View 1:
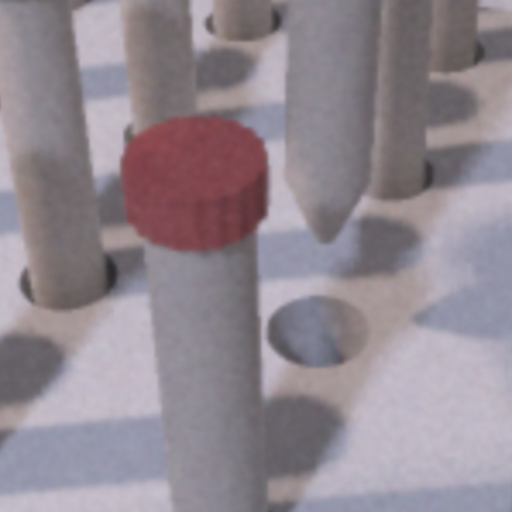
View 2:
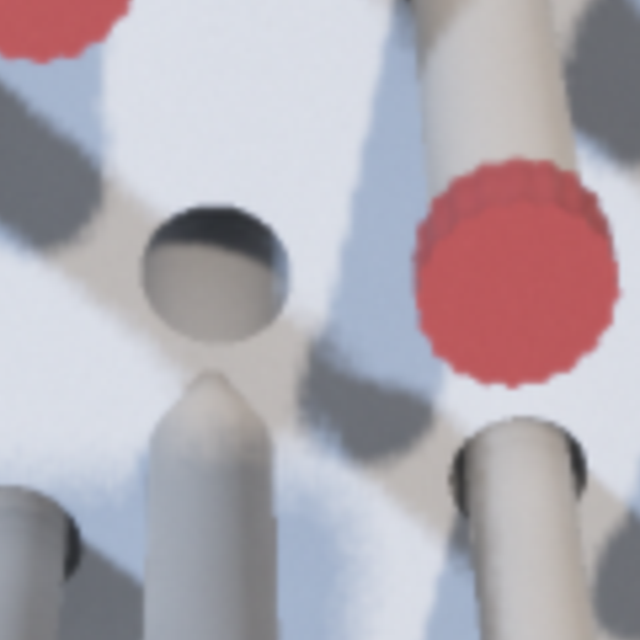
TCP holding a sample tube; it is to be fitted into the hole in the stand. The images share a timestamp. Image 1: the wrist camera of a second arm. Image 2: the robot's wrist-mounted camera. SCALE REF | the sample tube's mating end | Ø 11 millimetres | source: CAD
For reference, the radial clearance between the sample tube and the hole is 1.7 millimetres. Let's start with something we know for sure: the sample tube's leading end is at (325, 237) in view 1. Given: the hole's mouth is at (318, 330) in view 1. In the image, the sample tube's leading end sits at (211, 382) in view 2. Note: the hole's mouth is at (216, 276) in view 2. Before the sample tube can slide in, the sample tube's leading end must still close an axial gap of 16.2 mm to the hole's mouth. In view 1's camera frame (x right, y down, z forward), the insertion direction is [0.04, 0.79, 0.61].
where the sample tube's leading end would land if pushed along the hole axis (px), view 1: (325, 329)
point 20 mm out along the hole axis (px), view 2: (211, 396)
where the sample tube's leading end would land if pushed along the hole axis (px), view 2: (215, 286)

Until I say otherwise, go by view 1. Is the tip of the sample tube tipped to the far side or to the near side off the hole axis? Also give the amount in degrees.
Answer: 2° to the near side

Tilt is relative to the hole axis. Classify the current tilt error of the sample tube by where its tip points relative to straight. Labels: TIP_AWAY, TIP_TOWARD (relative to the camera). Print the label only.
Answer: TIP_TOWARD
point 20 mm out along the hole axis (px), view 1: (317, 216)
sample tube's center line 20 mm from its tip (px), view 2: (211, 525)

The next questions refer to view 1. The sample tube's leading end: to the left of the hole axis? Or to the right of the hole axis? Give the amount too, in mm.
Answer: 1 mm right

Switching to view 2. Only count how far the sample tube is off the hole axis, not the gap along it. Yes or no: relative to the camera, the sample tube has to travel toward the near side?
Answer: Yes

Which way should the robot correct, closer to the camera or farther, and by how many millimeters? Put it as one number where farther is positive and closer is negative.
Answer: -1 mm
